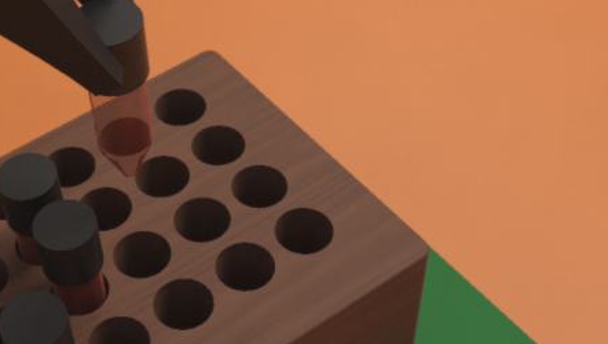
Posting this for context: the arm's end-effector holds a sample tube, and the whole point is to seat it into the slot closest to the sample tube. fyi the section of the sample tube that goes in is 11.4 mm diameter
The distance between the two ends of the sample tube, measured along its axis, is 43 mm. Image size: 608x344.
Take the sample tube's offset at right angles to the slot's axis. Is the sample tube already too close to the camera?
No

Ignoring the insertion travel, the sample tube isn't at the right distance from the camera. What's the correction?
Bring it closer to the camera.

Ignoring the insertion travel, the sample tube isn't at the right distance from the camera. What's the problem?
It's too far from the camera.
